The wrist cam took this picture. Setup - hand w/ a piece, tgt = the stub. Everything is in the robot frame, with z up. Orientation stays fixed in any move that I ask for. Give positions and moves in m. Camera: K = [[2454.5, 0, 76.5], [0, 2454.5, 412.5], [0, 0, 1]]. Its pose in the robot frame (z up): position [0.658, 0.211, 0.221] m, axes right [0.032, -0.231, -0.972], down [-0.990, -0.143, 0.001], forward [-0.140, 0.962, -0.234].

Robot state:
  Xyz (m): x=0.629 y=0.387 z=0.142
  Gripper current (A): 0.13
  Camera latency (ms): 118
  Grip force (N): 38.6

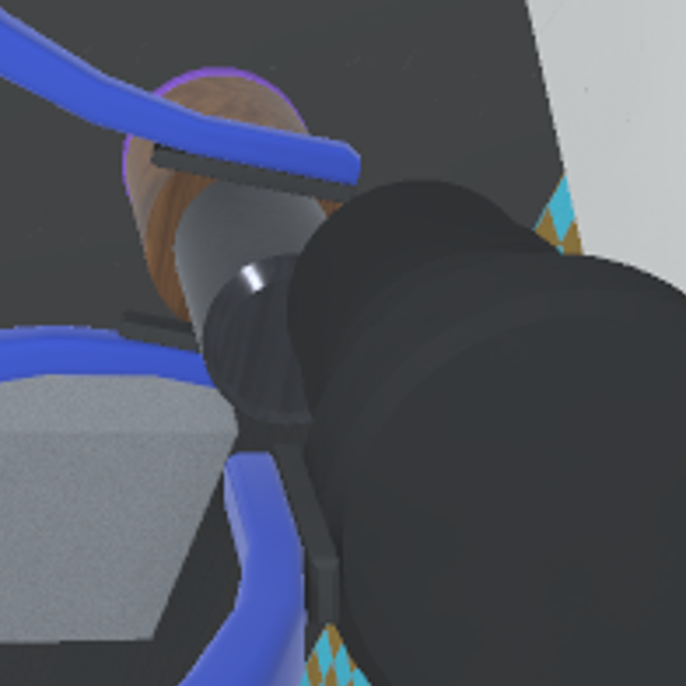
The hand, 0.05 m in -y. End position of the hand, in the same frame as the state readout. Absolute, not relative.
x=0.629 y=0.337 z=0.142
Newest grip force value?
38.6 N
